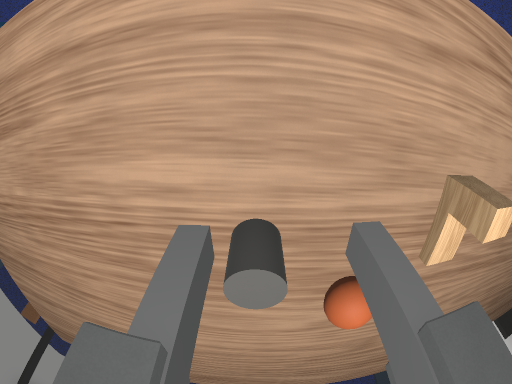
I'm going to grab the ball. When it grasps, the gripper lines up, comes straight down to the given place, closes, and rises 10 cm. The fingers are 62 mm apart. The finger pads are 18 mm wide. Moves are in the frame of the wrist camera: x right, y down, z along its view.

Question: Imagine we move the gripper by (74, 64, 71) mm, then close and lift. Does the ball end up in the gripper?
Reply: Yes

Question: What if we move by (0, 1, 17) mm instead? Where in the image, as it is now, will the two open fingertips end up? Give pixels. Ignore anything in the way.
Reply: (218, 236) and (336, 234)

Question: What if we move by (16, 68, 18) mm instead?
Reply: (249, 341) and (347, 333)

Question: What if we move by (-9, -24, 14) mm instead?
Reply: (200, 188) and (323, 187)
